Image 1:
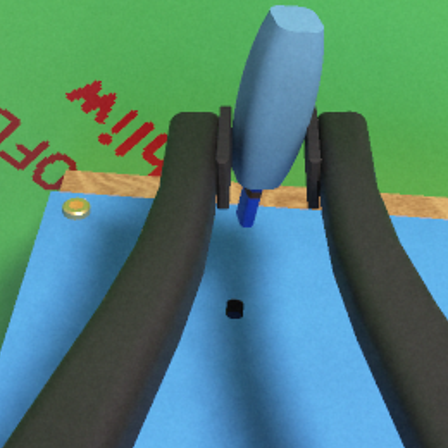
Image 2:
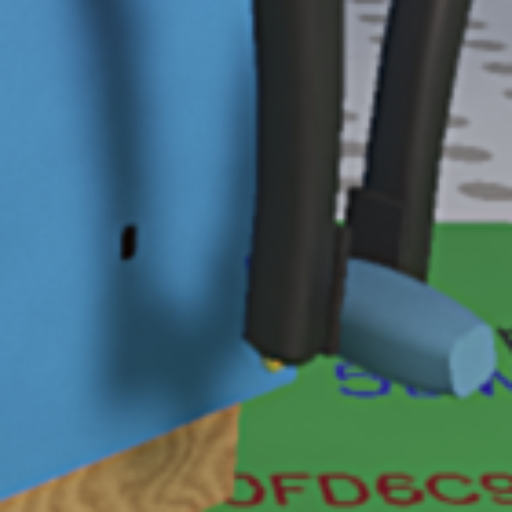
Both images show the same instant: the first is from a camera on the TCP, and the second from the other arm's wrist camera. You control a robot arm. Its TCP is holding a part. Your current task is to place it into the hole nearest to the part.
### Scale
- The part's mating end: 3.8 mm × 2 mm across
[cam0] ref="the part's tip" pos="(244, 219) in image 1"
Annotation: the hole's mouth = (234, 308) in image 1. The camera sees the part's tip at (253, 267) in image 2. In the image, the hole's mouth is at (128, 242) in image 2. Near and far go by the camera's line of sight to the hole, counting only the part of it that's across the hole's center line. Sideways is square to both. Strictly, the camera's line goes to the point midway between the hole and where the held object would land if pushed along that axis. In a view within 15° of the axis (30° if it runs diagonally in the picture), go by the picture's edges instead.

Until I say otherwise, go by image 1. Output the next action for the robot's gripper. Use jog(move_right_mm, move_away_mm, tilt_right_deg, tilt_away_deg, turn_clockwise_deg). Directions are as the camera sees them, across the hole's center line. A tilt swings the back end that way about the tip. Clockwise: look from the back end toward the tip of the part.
jog(-0.2, 2.9, -7, 2, 16)
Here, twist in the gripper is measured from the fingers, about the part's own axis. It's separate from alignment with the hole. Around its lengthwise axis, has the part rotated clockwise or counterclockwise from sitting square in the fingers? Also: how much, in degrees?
Counterclockwise, 16 degrees
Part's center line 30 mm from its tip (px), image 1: (290, 44)
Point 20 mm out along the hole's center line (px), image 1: (244, 208)
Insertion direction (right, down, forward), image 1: [-0.09, 0.84, 0.53]
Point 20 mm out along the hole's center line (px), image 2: (249, 290)
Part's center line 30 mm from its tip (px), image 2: (445, 348)
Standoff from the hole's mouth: 20 mm
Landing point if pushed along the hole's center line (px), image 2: (129, 219)
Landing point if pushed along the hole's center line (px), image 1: (234, 321)
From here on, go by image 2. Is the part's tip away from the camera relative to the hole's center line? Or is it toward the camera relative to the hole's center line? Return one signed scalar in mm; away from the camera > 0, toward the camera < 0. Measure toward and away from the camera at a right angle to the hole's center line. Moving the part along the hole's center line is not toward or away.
-1
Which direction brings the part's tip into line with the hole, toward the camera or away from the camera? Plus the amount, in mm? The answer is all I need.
Away, 1 mm
